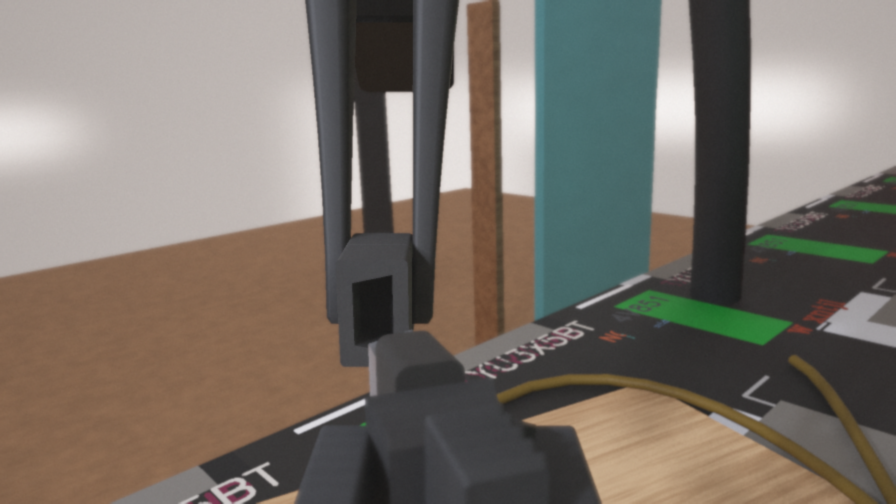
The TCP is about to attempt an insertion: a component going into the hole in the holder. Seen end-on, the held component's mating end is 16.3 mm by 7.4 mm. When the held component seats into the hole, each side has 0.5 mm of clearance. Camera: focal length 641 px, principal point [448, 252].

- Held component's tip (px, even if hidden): [389, 373]
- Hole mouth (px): [373, 314]
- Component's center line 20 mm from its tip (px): [422, 432]
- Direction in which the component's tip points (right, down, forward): [-0.32, -0.24, 0.92]
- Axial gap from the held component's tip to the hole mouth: 27.5 mm
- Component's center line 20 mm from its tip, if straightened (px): [376, 436]
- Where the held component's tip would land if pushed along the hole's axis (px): [400, 315]
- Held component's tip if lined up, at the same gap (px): [355, 372]

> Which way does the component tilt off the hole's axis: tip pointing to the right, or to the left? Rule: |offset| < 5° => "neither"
Left

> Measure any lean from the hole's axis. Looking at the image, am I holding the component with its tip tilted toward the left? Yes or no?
Yes

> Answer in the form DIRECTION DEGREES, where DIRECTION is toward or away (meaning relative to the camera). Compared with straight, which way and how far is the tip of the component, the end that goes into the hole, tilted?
away 5

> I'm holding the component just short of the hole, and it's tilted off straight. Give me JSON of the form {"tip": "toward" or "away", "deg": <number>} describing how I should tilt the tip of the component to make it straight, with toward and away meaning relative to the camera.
{"tip": "toward", "deg": 5}

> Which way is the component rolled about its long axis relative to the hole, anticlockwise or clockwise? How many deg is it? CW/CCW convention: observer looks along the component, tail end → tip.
0°
